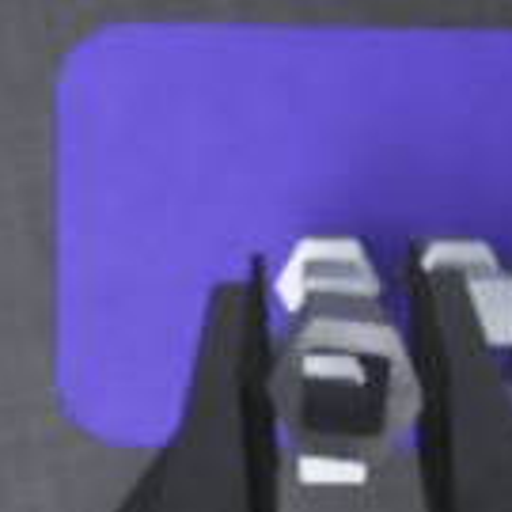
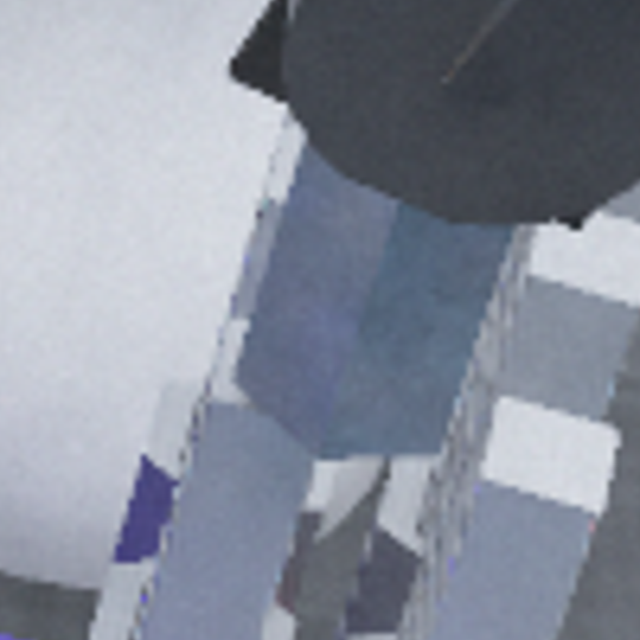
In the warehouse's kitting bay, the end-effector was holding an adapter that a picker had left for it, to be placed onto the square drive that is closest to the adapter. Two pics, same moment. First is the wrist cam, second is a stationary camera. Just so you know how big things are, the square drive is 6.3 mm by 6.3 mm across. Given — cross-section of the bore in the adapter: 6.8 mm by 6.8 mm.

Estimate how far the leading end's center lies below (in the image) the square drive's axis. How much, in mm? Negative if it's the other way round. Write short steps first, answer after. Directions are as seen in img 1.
Leading end at [335, 346], square drive at [335, 310]
Gap along the axis ≈ 0.7 mm
Pushed straight on, it lands at [335, 345]
Its miss has a component of 35.4 px down in the image
Scale that way ≈ 9.87 px/mm
Offset = 35.4 / 9.87 = 3.6 mm
So: +3.6
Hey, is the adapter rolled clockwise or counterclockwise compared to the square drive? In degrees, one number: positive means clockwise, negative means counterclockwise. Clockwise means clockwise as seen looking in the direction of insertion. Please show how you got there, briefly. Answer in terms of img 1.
Across its leading end, its midline runs from [275, 339] to [394, 353]
Matched to the square drive, that would run from [275, 345] to [395, 347]
So it's rolled about 6° clockwise
So: +6
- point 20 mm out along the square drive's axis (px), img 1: [341, 328]
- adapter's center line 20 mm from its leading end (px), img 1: [340, 369]
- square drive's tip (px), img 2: [279, 373]
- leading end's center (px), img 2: [349, 383]
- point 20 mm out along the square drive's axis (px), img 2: [366, 90]
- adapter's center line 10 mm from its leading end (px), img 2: [394, 245]
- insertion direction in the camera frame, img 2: [-0.12, 0.75, 0.65]
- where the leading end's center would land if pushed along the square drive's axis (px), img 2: [346, 393]
